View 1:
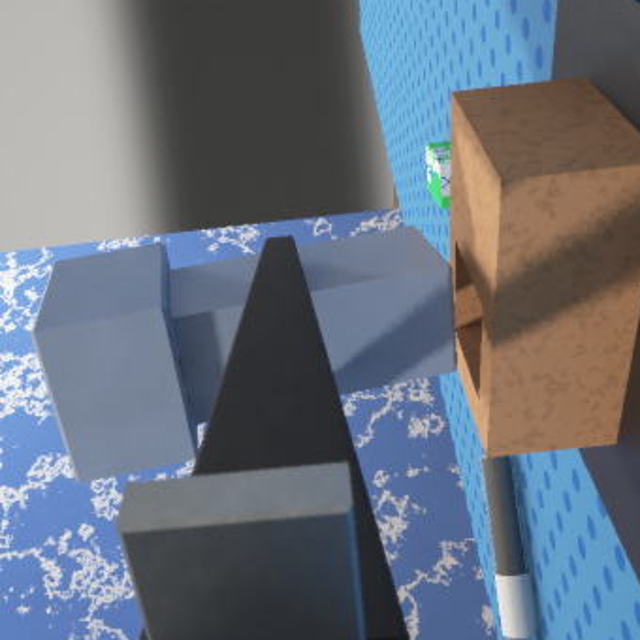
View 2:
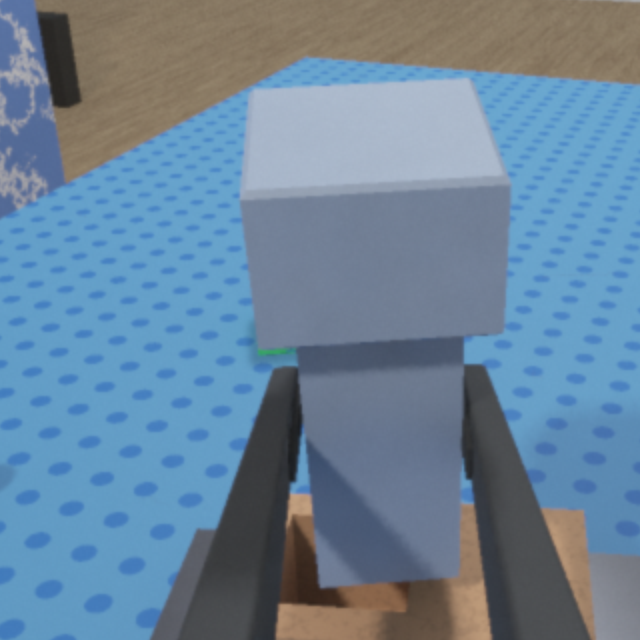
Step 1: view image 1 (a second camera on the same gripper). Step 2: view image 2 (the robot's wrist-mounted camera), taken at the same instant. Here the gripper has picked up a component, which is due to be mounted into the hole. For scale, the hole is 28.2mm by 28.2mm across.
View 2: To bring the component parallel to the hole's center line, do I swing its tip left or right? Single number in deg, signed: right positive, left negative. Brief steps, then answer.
Tip at (384, 535)
50 mm back along its center line: (376, 338)
If it were straight, that would be at (381, 319)
The difference has a component of 5.9 px left
At about 5.58 px/mm, that's 5.9 / 5.58 = 1.1 mm
Its tail end leans asin(1.1 / 50) = 1° that way, so its tip points right
Answer: -1
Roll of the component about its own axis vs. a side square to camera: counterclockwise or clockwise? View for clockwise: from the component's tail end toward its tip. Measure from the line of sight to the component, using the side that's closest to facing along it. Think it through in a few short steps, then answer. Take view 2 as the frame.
Across its tip, its midline runs from (324, 539) to (444, 530)
Square to the camera, that would run from (324, 537) to (445, 532)
So it's rolled about 2° counterclockwise
Answer: Counterclockwise
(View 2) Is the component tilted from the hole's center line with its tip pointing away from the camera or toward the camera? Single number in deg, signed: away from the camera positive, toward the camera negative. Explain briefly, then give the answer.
If it were straight, the component would be seen about 51° from end-on
It's seen about 43° from end-on
Its tail end leans 51 - 43 = 8° toward the camera, so its tip points away from the camera
Answer: +8
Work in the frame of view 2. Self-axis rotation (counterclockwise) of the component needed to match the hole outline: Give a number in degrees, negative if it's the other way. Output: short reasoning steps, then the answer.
Across its tip, its midline runs from (324, 539) to (444, 530)
Matched to the hole, that would run from (325, 531) to (445, 538)
So it's rolled about 10° counterclockwise
Answer: -10
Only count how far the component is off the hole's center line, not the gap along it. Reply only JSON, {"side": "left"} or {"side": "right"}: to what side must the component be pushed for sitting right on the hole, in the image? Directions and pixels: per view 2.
{"side": "left"}
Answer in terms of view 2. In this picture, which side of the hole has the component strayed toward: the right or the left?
It has strayed toward the right.
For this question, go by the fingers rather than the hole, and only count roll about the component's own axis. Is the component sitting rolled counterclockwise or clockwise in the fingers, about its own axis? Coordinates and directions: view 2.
Counterclockwise
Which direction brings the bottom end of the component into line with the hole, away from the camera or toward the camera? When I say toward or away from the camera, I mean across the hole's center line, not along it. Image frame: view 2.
Away
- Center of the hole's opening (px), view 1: (467, 319)
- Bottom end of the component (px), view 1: (437, 295)
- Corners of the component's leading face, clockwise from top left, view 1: (418, 230), (452, 267), (457, 364), (425, 318)
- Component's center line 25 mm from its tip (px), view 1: (336, 314)
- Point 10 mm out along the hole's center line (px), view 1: (426, 323)
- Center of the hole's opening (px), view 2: (345, 560)
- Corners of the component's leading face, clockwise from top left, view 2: (323, 496), (438, 488), (452, 576), (326, 586)
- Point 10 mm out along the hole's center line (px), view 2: (344, 522)
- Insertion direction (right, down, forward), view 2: [0.01, 0.88, 0.48]
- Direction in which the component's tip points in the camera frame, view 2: [0.02, 0.81, 0.59]
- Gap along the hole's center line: 7.3 mm
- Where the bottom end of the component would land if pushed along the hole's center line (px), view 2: (385, 562)
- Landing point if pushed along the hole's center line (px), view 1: (468, 291)
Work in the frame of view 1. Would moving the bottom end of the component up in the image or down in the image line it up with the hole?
Down
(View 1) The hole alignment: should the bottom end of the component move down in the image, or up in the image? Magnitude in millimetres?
6.6 mm down
